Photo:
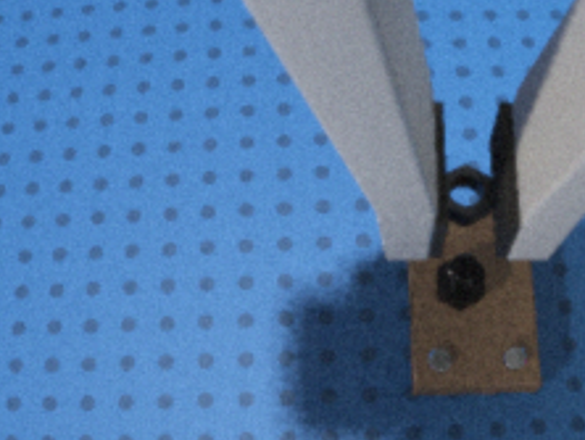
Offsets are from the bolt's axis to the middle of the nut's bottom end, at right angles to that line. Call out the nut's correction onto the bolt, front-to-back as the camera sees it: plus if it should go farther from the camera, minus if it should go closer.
-8 mm
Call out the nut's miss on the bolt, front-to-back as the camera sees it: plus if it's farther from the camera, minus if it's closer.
+8 mm
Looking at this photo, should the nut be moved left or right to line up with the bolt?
It should be moved right.
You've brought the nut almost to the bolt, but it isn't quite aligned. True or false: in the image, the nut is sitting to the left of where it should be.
True
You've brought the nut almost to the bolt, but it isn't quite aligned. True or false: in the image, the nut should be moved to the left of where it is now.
False
